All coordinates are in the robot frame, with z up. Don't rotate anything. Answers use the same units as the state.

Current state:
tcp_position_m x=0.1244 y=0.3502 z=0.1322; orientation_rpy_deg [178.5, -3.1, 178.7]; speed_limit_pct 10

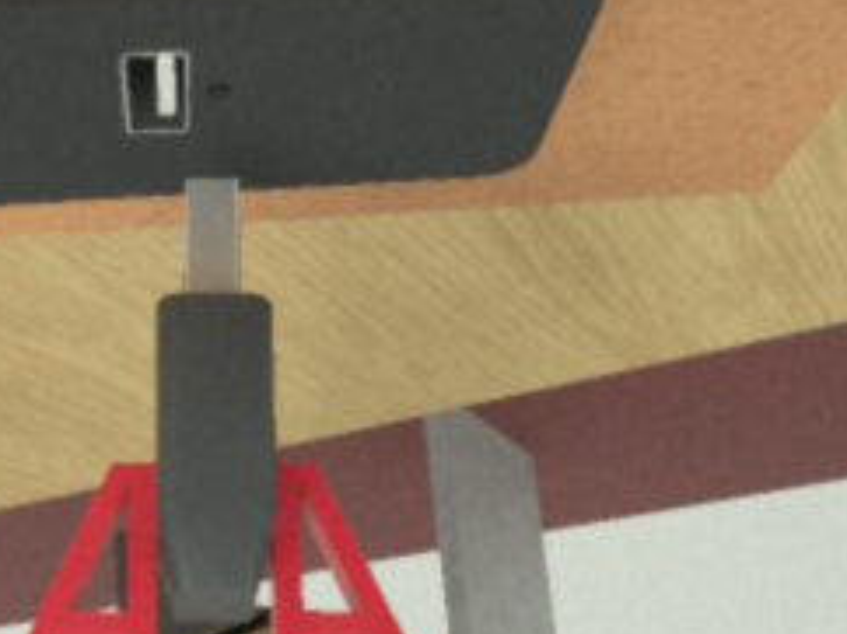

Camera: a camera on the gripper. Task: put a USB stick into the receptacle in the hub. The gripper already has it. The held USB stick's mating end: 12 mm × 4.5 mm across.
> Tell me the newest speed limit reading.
10%
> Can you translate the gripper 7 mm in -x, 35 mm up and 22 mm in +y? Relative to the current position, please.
x=-0.0070 y=0.0220 z=0.0350
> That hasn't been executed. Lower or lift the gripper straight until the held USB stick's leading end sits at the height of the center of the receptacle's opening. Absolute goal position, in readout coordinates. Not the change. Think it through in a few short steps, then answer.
Now at x=0.1244 y=0.3502 z=0.1322
Move by x=0.0000 y=0.0000 z=-0.0061
x: 0.1244 + 0.0000 = 0.1244
y: 0.3502 + 0.0000 = 0.3502
z: 0.1322 - 0.0061 = 0.1261
Final answer: x=0.1244 y=0.3502 z=0.1261
